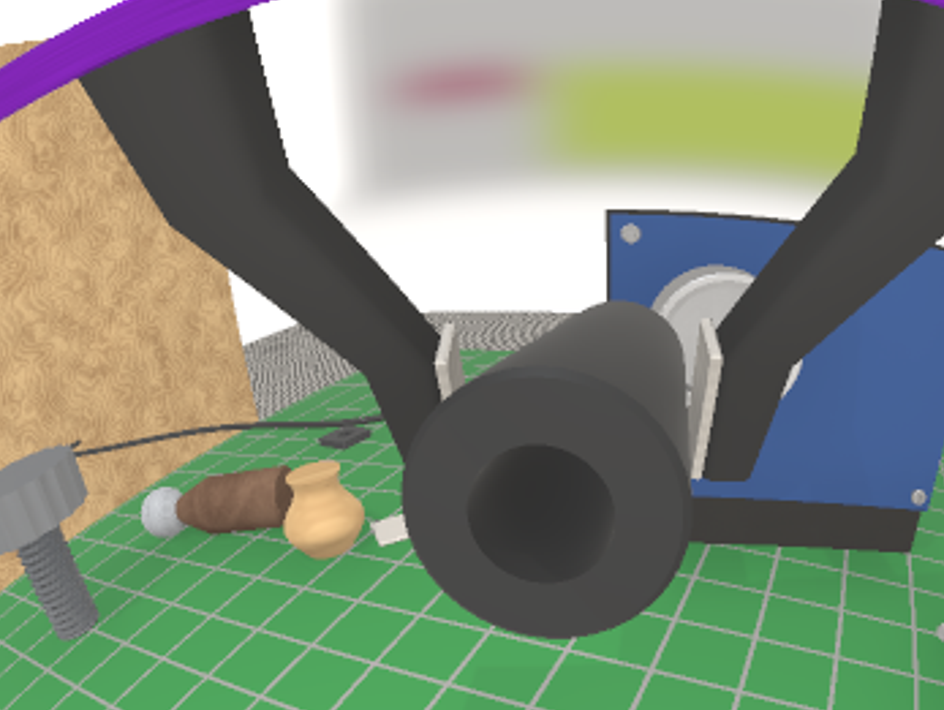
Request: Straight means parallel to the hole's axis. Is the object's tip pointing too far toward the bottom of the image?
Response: Yes

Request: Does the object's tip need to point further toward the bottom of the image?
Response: No

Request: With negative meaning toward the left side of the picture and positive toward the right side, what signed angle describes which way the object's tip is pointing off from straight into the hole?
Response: +6°

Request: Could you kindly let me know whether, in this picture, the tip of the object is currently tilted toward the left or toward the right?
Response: The tip is tilted toward the right.

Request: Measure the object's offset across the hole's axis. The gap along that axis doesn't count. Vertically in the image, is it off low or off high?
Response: Low

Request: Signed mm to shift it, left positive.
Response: -28.7 mm

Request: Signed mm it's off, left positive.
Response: 28.7 mm

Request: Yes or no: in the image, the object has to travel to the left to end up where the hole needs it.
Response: No
